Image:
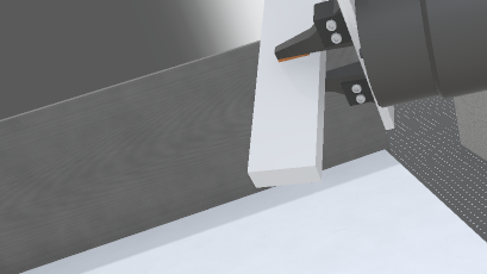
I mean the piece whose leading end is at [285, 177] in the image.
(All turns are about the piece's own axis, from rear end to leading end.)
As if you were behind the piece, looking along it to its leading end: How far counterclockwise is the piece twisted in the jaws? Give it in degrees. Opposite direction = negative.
+7
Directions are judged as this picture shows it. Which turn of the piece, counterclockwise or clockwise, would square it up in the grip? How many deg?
7° counterclockwise
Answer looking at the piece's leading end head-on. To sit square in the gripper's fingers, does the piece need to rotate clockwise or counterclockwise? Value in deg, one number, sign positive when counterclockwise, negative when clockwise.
+7
